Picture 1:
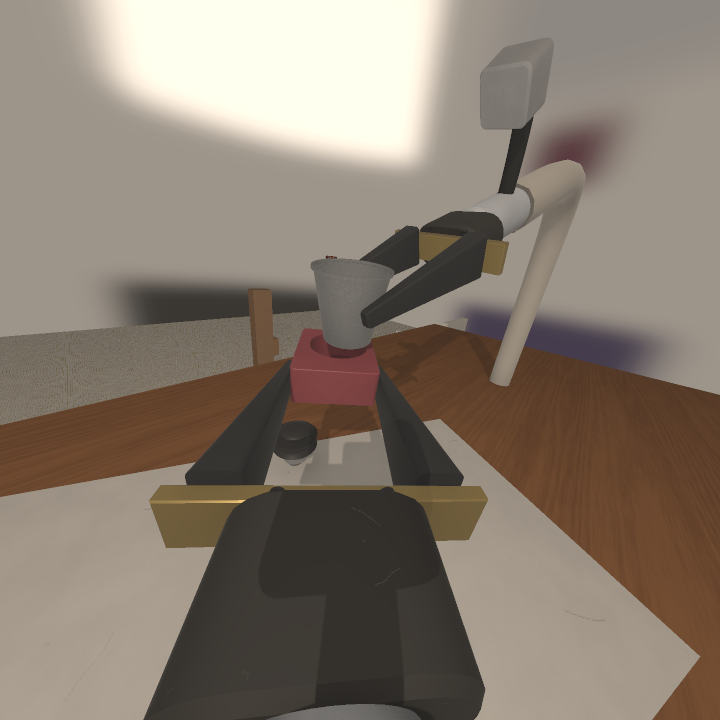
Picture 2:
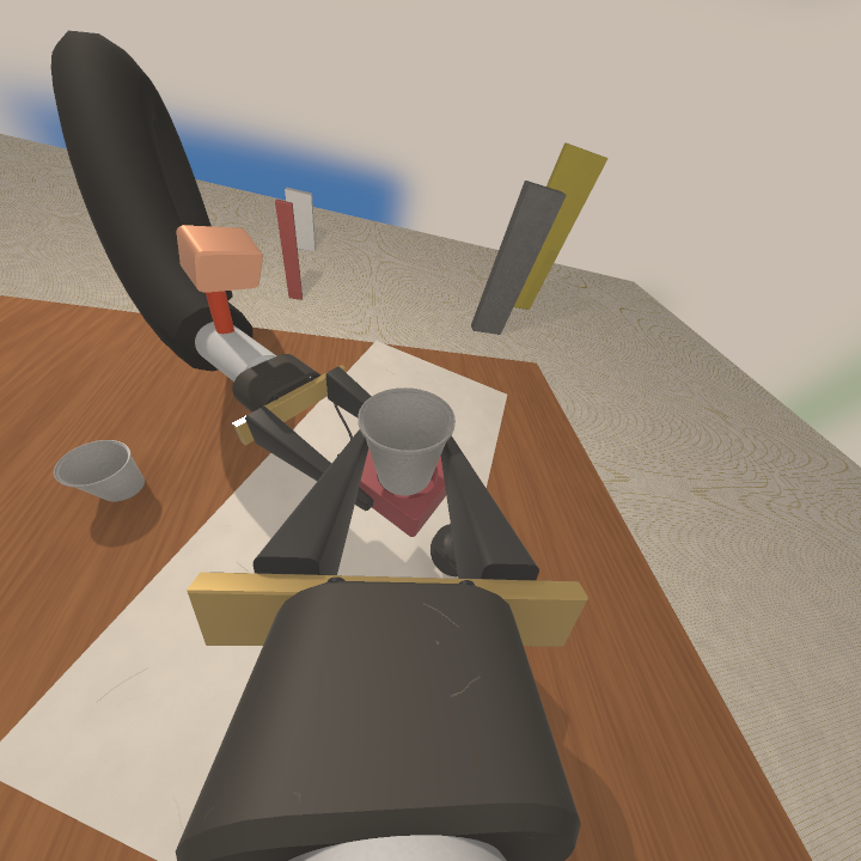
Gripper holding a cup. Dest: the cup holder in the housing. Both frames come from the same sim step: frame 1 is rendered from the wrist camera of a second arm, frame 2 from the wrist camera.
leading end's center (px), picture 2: (404, 472)
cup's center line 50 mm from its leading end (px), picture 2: (407, 418)
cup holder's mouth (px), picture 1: (338, 344)
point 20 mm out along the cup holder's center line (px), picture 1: (341, 320)
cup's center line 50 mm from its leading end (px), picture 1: (352, 269)
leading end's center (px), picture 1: (347, 337)
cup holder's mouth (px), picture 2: (407, 471)
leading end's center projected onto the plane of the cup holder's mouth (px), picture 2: (404, 477)
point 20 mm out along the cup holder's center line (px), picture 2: (409, 453)
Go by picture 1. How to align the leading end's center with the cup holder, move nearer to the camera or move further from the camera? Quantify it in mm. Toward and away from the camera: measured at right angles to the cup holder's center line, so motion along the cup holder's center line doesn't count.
nearer, 2 mm
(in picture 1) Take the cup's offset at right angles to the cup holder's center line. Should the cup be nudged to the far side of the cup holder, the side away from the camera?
No
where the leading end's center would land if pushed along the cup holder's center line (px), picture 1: (346, 344)
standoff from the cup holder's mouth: 6 mm
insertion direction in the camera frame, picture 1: [-0.12, 0.87, 0.48]
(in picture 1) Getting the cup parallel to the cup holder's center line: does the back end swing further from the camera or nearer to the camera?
further
